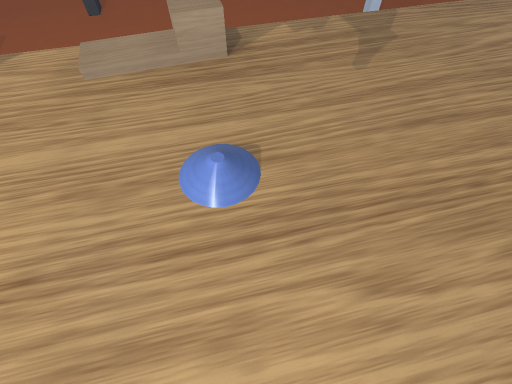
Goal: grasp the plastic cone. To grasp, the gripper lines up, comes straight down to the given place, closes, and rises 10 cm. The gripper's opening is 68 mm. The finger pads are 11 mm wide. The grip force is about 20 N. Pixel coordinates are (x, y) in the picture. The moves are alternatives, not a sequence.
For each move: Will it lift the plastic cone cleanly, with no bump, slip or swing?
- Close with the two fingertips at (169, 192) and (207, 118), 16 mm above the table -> No.
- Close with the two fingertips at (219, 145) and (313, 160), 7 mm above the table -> No.
